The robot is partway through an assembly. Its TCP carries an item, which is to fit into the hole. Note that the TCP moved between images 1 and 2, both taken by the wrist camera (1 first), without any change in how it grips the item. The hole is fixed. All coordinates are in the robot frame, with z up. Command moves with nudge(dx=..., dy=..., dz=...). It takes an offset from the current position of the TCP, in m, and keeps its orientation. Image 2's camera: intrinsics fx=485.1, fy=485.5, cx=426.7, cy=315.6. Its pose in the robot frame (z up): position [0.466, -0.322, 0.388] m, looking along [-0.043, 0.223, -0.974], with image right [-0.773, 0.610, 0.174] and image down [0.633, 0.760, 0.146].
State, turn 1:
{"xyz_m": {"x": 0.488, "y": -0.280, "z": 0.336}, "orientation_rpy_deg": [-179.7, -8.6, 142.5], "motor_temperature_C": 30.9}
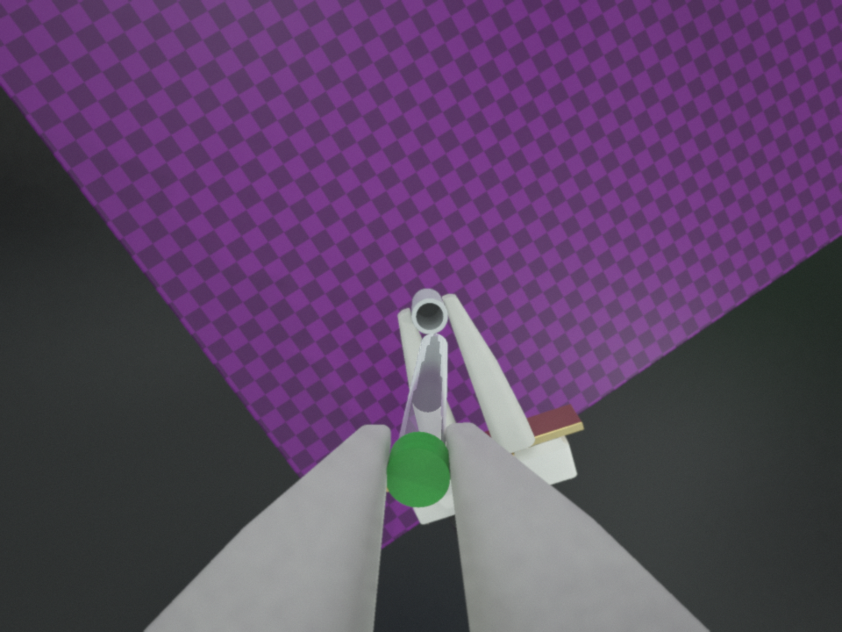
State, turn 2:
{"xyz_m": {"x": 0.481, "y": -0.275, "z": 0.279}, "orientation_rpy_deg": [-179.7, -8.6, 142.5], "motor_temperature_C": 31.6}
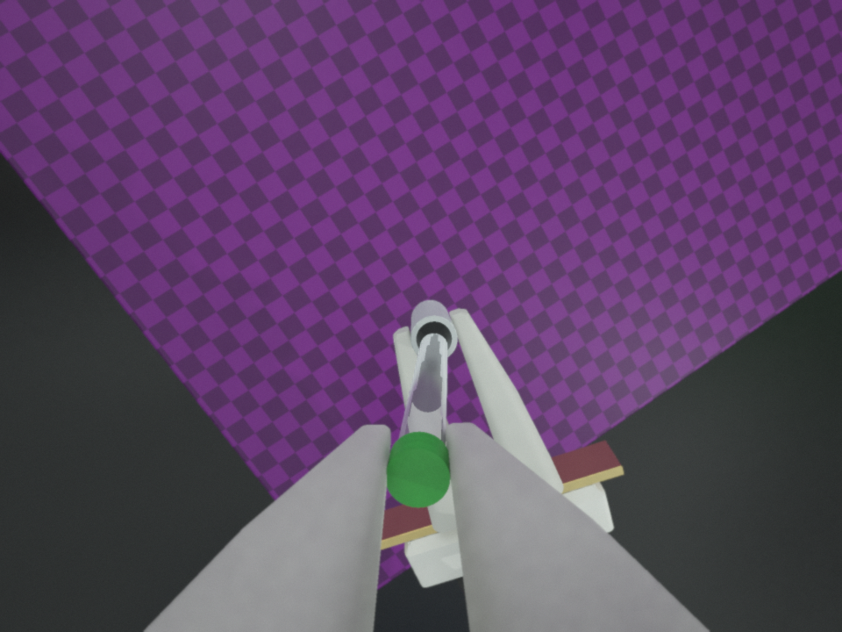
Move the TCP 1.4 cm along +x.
nudge(dx=0.014, dy=0.000, dz=0.000)
